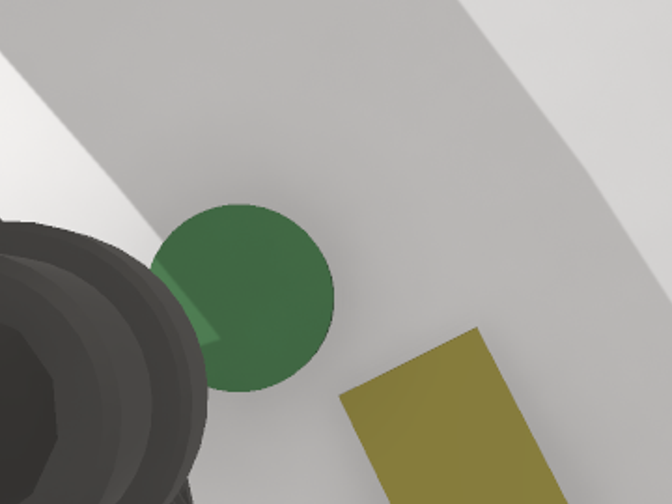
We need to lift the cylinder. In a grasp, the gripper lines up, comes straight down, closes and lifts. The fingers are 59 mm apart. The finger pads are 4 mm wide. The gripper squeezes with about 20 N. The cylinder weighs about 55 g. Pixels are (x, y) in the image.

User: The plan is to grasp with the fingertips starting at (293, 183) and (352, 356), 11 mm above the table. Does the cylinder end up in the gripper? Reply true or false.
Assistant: false
